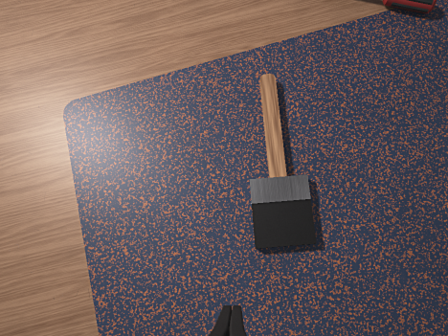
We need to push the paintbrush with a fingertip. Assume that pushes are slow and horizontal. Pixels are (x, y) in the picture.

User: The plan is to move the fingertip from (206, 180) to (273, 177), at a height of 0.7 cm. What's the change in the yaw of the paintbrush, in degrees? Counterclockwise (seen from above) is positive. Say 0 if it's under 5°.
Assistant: 0
